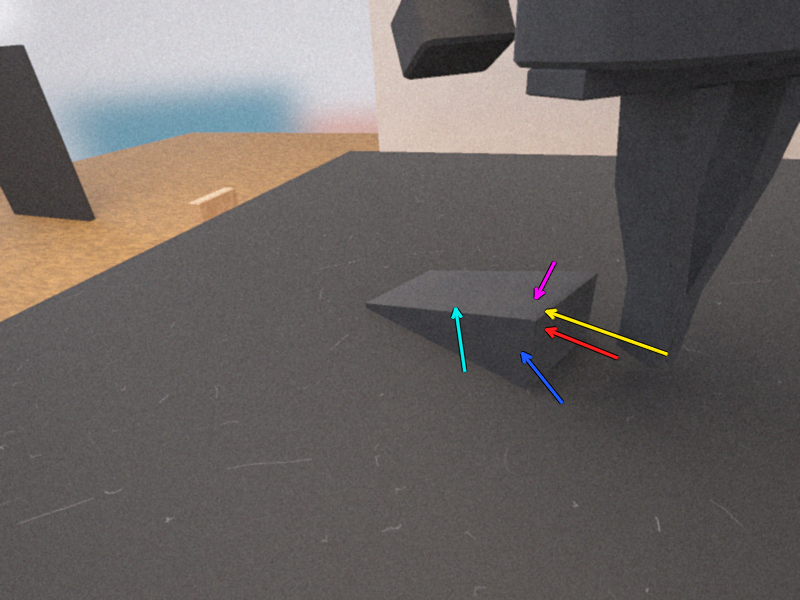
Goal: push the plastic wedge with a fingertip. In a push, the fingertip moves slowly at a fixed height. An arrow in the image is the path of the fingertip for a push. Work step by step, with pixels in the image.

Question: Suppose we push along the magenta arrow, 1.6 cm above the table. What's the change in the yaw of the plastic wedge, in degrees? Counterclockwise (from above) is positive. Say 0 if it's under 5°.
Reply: Center of mass: (491, 310)
Path: (554, 262) to (536, 297)
Looking along the push, its line passes 1.7 cm left of the center of mass.
Pushing on the left turns it clockwise.
Answer: -19
